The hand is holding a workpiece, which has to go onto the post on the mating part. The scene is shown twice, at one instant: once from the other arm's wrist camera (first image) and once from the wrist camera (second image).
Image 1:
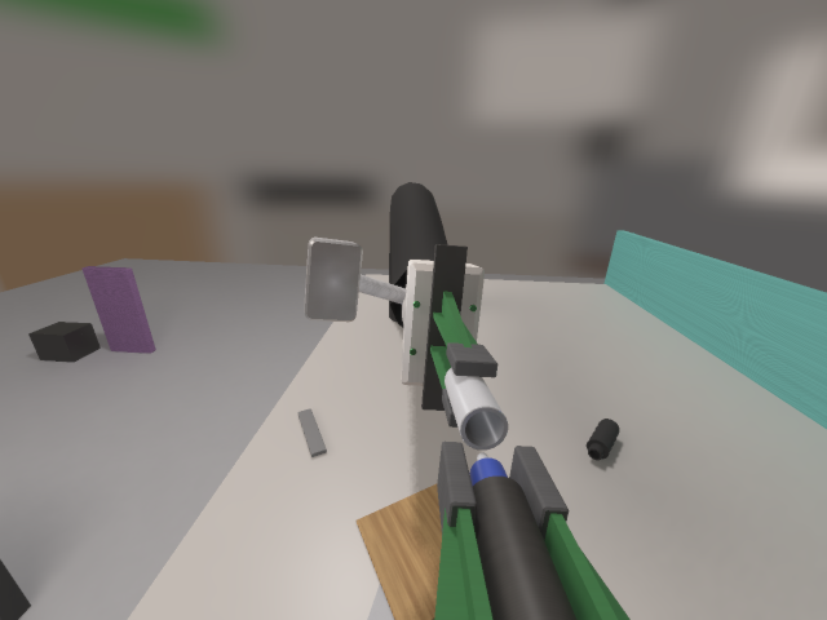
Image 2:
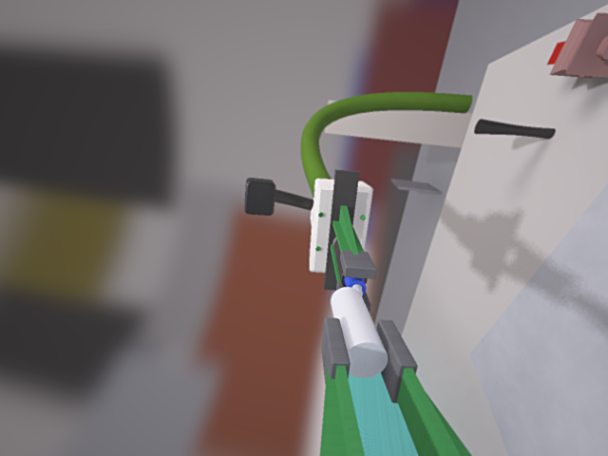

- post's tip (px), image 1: (482, 457)
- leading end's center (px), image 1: (484, 429)
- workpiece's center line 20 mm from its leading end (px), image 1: (472, 401)
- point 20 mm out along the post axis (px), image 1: (471, 422)
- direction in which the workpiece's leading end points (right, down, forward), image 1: [0.04, 0.21, -0.98]
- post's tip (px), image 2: (359, 295)
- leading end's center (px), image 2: (346, 300)
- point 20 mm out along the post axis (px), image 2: (366, 319)
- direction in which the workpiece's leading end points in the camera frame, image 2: [-0.02, -0.28, 0.96]
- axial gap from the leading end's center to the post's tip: 4.8 mm
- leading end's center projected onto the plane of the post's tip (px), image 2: (345, 295)
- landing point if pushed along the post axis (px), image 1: (487, 438)
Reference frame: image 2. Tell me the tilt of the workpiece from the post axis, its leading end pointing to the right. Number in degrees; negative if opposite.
-3
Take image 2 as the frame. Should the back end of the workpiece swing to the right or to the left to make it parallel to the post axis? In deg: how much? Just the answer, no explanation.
3° left
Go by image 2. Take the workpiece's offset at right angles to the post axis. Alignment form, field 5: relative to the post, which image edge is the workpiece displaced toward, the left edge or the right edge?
Left edge
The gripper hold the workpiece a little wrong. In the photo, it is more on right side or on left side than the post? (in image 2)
Left side
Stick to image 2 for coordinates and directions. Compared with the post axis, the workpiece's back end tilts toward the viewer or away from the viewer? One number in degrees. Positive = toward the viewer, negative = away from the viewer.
0
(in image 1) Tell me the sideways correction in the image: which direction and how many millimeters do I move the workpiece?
Left, 3.5 mm
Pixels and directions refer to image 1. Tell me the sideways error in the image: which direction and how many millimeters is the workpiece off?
Right, 3.5 mm
